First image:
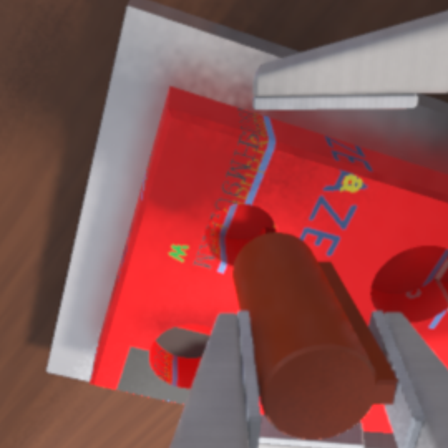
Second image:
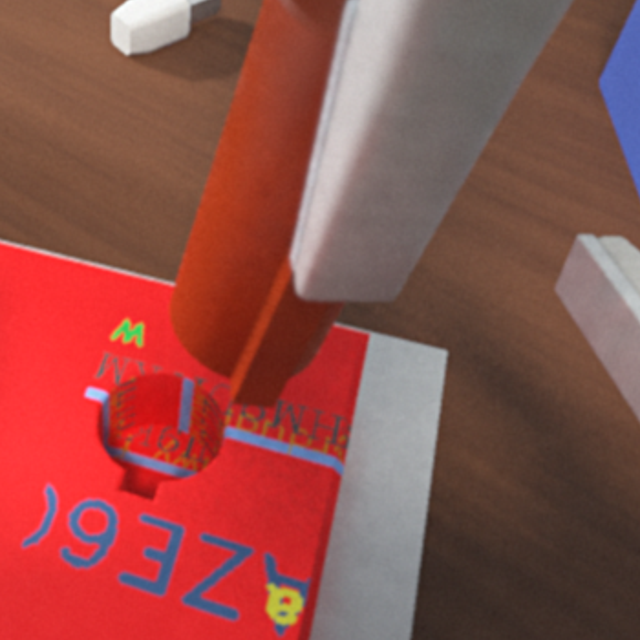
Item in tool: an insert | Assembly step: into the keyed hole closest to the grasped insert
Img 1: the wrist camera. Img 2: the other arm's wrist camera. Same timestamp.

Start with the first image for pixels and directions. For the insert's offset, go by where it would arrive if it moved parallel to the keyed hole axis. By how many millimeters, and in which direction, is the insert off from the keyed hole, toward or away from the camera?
7.6 mm toward the camera
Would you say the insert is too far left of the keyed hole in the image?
No
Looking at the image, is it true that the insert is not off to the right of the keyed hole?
No
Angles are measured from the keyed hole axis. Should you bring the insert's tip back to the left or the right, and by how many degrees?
The right, 3.9°
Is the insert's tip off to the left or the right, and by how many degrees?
The left, 3.9°
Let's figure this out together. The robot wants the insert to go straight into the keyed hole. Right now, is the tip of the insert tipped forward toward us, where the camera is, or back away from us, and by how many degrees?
Back away from us, 7.5 degrees.
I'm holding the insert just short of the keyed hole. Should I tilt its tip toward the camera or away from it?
Toward the camera.
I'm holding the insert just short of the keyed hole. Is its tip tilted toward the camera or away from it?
Away from the camera.
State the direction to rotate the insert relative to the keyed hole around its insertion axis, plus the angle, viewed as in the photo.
clockwise, 17.3°
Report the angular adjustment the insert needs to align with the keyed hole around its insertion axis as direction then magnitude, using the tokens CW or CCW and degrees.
CW 17.3
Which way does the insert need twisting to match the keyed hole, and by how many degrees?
Clockwise, 17.3°
